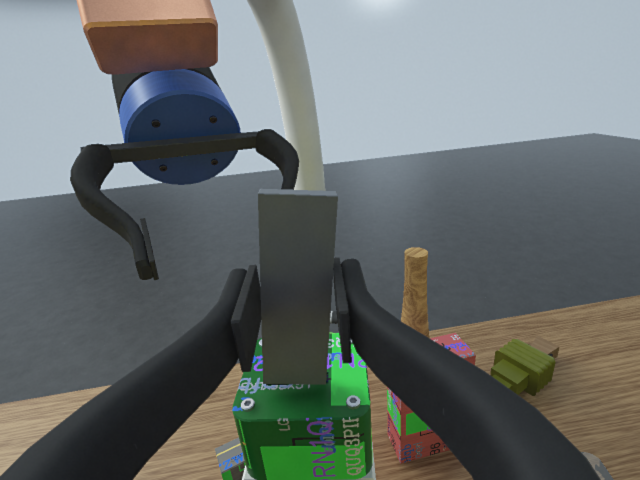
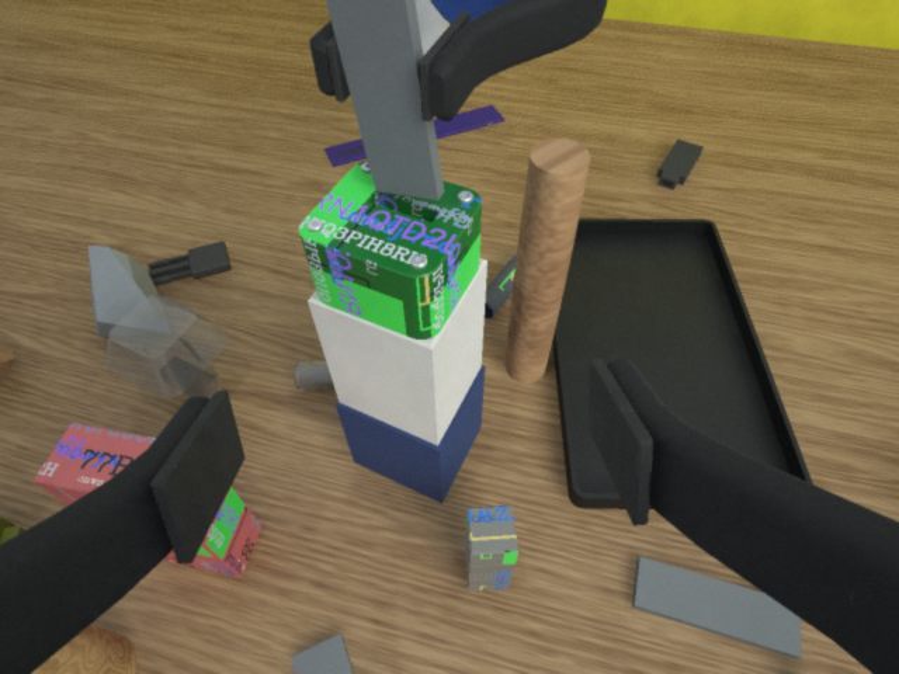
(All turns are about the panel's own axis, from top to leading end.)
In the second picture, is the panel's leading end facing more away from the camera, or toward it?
Away
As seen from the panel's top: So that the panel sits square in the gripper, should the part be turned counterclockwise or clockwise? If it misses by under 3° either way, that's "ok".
ok
